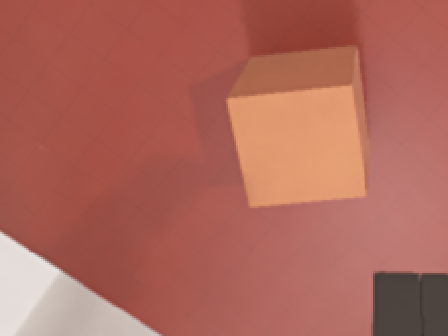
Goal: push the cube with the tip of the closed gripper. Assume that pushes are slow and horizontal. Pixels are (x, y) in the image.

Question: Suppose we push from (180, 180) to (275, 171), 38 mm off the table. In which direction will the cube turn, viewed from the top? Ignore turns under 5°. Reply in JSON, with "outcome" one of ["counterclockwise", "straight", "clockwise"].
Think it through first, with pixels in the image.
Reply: In the image, it goes mostly right.
The center of mass is at (305, 122). Projected to the push's height, it's at (301, 137).
The push's line passes below the center of mass.
Pushing right, below the center of mass, turns it counterclockwise.
Answer: {"outcome": "counterclockwise"}
